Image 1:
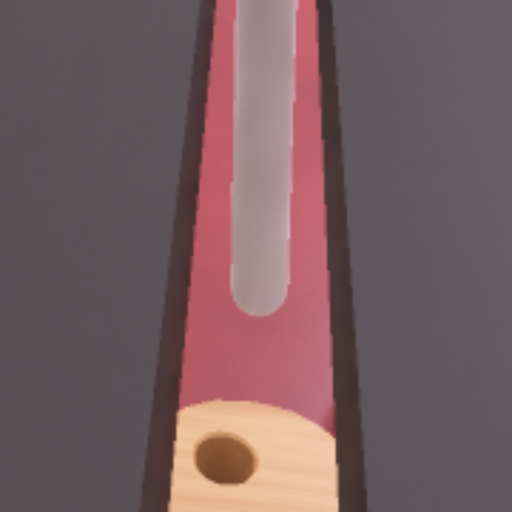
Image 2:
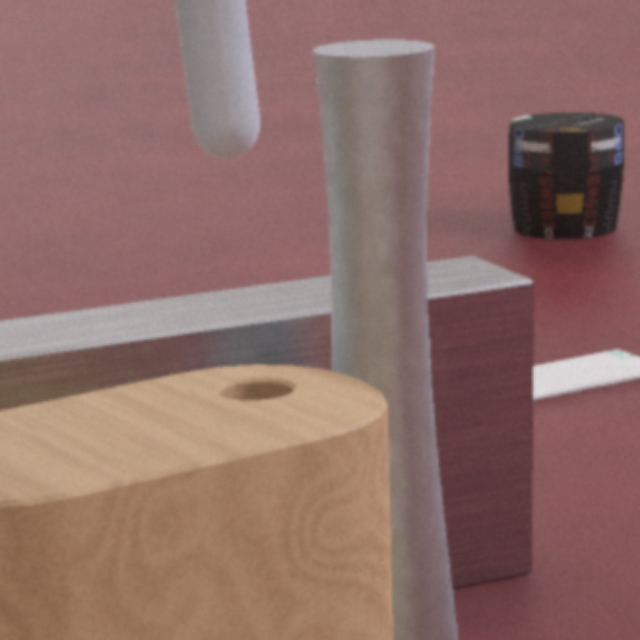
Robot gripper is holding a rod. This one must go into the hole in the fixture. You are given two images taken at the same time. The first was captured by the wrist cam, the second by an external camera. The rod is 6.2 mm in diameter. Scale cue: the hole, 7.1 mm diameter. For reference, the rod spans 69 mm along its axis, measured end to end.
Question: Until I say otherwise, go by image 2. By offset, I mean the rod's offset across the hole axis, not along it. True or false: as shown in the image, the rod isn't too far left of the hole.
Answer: False
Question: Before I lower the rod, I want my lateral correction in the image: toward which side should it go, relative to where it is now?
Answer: The right.
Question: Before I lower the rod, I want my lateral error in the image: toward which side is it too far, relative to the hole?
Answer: The left.
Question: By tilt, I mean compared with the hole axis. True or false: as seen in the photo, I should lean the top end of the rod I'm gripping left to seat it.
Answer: False
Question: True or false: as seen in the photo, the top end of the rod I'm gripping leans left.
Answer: True
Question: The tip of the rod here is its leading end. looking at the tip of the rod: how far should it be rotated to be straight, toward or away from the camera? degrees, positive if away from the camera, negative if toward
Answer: +7°
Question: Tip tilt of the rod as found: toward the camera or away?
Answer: As found, the tip is tilted 7° toward the camera.
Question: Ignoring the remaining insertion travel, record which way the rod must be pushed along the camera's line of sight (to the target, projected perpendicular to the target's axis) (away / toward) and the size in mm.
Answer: Away, 0.9 mm
